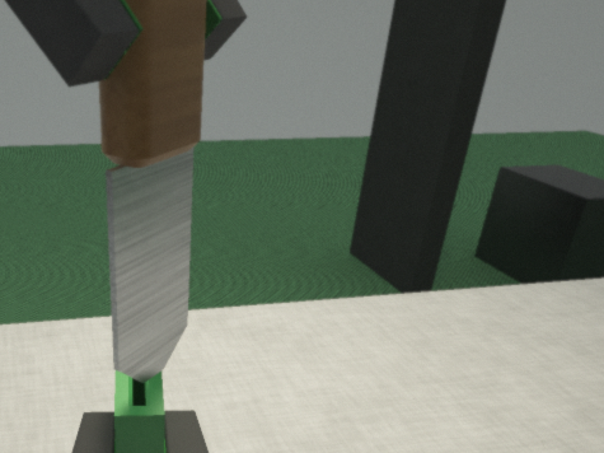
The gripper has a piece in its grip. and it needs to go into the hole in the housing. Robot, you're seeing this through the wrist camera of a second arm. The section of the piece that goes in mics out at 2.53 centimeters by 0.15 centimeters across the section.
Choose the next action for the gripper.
Tilt the piece's rear end 4.4 degrees nearer to the camera, pivoting on its tip. Twist it 38.9 degrees anticlockwise, as seen from its rear end. Move the piece 3.3 mm to the left and 4.2 mm further from the camera. Then slide it straight in.
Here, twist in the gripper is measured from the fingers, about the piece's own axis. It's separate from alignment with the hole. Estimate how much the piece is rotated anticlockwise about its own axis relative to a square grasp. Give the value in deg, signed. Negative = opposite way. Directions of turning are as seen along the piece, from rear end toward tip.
1.1
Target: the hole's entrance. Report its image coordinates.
[138, 366]
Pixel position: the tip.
[152, 375]
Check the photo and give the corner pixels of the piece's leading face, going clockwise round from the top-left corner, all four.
[141, 382], [161, 367], [163, 368], [143, 383]
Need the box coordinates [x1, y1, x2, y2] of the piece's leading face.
[141, 367, 163, 383]
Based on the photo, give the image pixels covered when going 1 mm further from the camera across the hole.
2.6
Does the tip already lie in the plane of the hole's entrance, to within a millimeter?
Yes
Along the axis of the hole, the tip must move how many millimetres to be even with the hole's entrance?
0.6 mm
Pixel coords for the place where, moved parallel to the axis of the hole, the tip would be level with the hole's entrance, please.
[152, 377]
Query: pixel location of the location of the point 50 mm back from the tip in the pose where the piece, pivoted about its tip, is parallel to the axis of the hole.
[152, 159]
